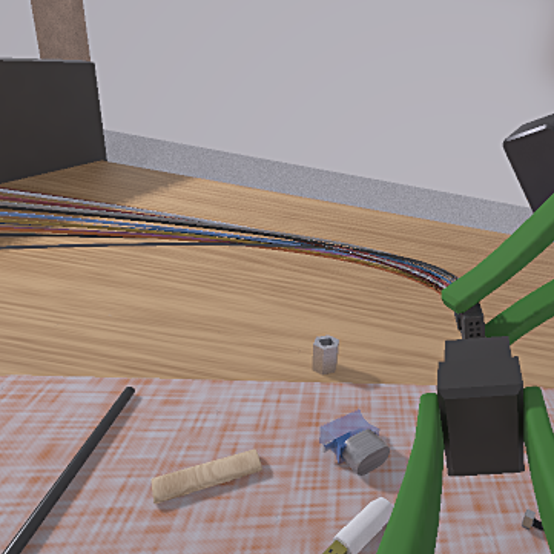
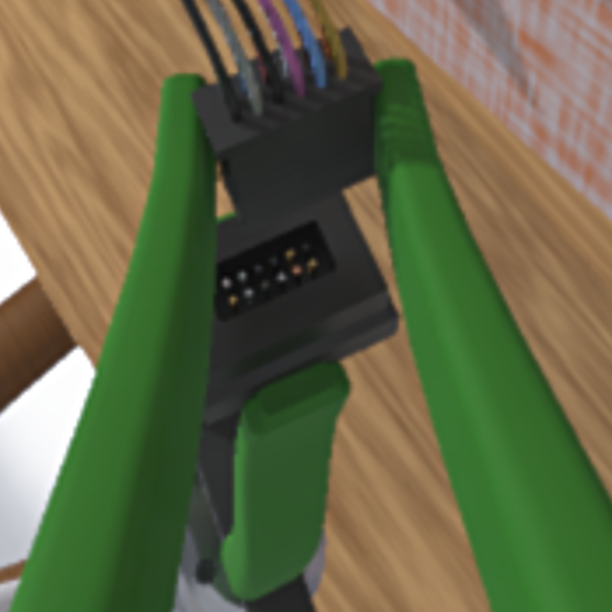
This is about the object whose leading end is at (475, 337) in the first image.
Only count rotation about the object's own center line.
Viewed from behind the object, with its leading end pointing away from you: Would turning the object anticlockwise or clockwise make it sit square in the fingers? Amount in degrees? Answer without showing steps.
20° clockwise
